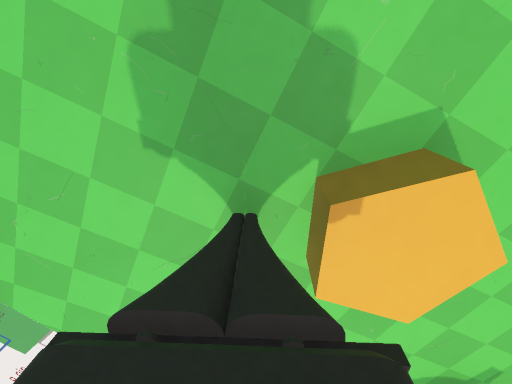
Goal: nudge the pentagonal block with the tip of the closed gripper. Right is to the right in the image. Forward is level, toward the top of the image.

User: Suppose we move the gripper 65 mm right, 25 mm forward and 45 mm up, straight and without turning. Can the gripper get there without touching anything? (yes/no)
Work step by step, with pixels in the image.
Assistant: Path of the gripper's tip: (244, 221) to (454, 236)
Height above the table: 4 mm to 49 mm
After 35 mm, a finger hits the pentagonal block at (325, 240).
Answer: no
